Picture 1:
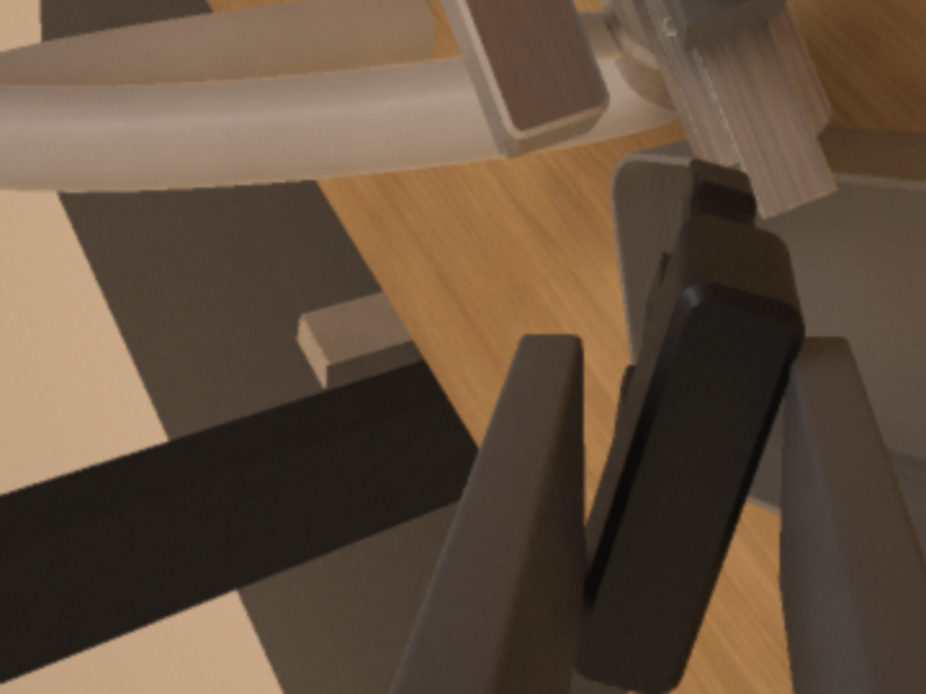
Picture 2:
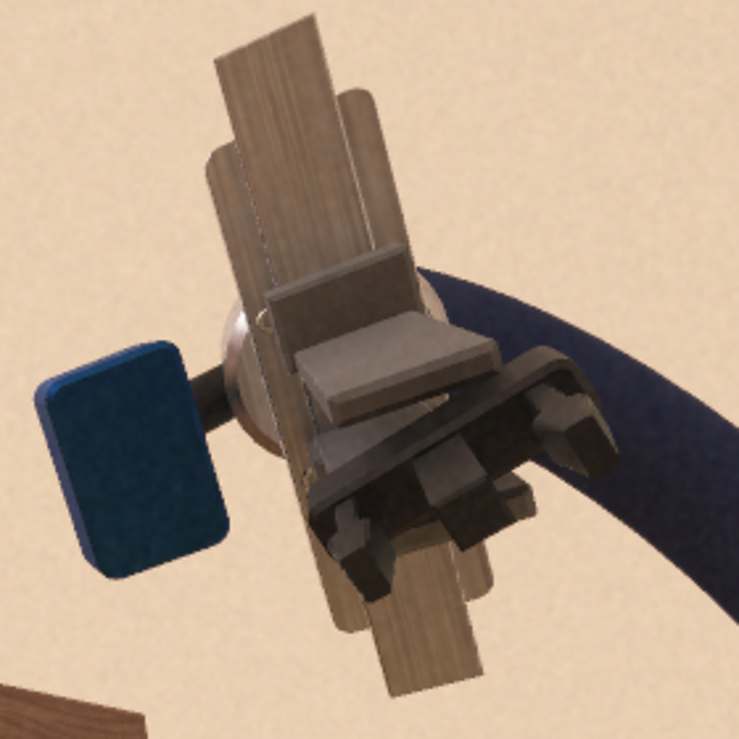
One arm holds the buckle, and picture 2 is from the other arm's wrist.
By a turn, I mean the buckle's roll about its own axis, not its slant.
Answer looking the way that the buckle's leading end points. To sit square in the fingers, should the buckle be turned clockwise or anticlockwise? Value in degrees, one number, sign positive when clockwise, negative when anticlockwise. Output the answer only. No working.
-16
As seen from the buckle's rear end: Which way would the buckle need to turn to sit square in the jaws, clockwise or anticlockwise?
anticlockwise
